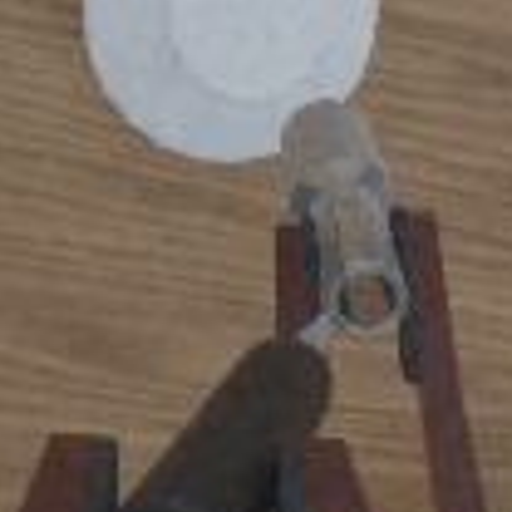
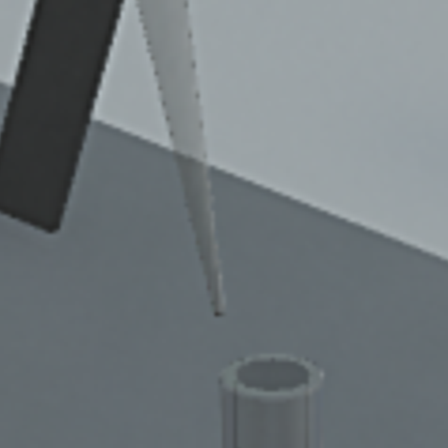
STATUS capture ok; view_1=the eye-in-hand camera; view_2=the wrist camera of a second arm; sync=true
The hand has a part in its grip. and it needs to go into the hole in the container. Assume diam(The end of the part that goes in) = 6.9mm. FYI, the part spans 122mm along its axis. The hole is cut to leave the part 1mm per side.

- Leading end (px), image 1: (329, 314)
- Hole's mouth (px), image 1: (367, 300)
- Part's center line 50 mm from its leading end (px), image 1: (282, 387)
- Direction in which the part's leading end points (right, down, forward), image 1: [0.19, -0.12, 0.97]
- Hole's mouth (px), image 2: (272, 374)
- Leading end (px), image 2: (220, 313)
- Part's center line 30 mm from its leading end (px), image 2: (172, 56)
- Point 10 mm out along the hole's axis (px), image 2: (272, 296)
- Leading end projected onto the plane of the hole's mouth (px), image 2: (220, 371)
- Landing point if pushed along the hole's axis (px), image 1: (326, 298)
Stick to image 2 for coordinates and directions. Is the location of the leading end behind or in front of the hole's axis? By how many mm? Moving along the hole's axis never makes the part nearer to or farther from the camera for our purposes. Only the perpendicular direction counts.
Behind, 0.8 mm
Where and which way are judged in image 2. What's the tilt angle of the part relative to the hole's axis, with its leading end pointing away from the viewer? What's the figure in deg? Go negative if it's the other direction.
-9
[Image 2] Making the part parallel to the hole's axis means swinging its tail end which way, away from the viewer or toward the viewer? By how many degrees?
Toward, 9°
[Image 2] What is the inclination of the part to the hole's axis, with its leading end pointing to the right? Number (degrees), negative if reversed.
9
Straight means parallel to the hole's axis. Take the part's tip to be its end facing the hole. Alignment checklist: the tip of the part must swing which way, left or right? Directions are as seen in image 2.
left
